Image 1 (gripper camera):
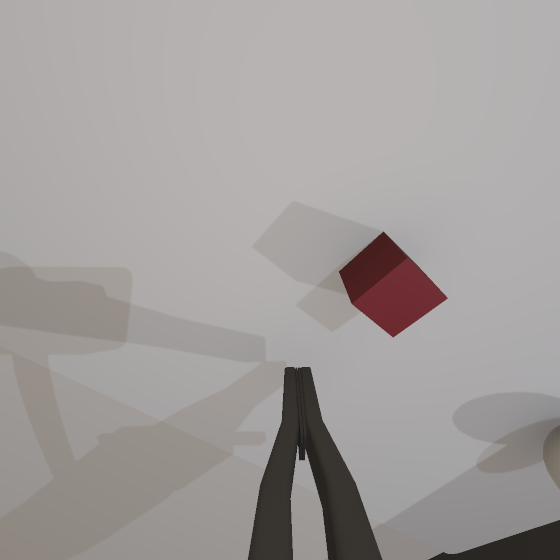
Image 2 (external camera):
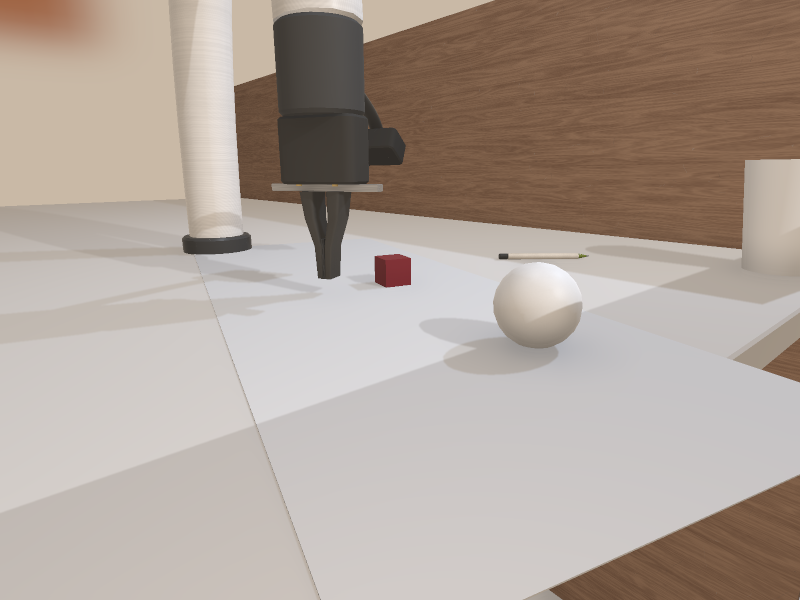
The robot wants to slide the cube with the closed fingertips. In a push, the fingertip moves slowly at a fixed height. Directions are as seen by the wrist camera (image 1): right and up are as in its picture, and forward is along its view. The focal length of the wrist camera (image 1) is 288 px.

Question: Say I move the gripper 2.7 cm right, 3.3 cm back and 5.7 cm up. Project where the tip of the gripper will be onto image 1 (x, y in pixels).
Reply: [370, 266]

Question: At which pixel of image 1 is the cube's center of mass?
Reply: [388, 283]

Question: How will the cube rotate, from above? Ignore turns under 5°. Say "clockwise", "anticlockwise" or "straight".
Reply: clockwise
